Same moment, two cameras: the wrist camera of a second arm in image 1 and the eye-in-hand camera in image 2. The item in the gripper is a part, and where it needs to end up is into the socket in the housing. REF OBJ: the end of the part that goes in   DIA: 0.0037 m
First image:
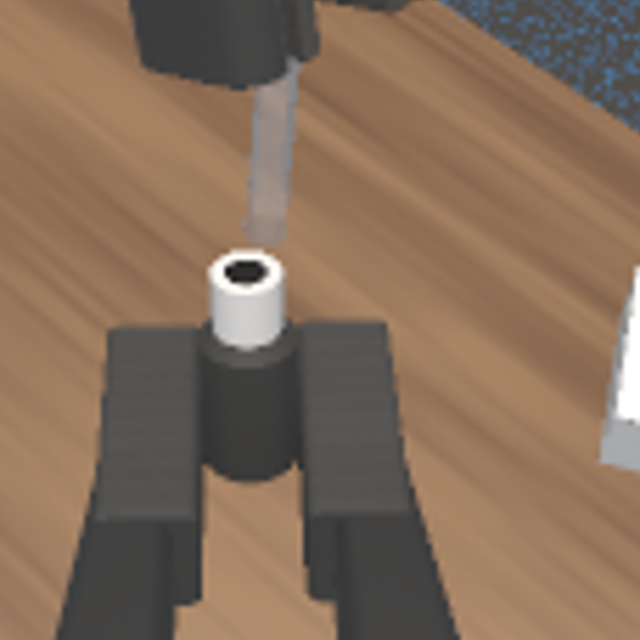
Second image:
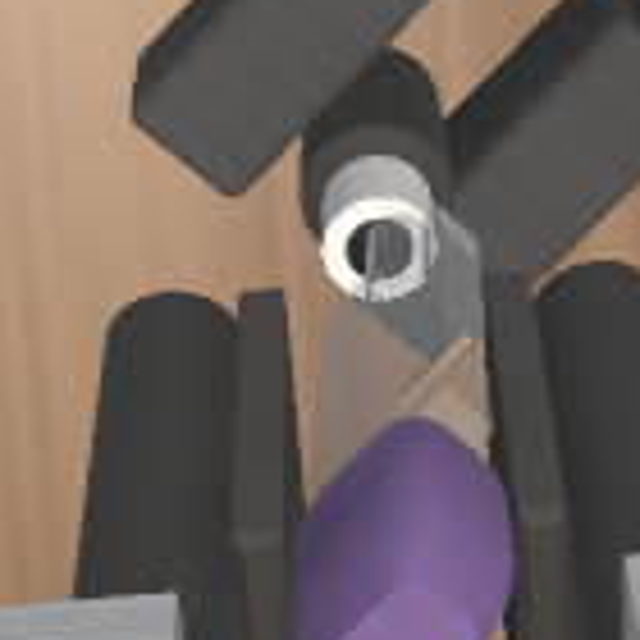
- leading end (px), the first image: (264, 235)
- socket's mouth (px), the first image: (246, 272)
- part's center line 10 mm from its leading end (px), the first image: (271, 143)
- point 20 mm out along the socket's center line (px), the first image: (241, 87)
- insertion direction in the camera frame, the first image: [0.02, 0.82, 0.58]
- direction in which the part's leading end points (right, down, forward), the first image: [-0.06, 0.80, 0.60]
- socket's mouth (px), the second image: (380, 249)
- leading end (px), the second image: (399, 241)
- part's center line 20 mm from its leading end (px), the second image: (400, 398)
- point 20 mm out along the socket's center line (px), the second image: (390, 421)
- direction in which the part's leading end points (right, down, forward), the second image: [-0.06, -0.28, 0.96]
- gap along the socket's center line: 6 mm
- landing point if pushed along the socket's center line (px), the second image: (395, 194)
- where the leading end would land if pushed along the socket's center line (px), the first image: (265, 292)
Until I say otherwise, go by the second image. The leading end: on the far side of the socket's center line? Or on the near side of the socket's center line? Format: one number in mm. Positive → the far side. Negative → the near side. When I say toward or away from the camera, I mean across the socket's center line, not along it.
-4
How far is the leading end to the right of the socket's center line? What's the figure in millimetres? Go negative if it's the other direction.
1
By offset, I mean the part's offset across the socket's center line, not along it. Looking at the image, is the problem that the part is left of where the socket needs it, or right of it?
It's right of it.
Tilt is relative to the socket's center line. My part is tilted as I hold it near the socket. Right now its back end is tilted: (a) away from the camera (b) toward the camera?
b
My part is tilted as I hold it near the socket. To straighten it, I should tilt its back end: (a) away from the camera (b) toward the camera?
a
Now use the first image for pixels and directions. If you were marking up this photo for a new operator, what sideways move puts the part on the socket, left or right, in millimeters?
Left, 2 mm
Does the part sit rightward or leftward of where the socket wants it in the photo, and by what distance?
Rightward, 2 mm
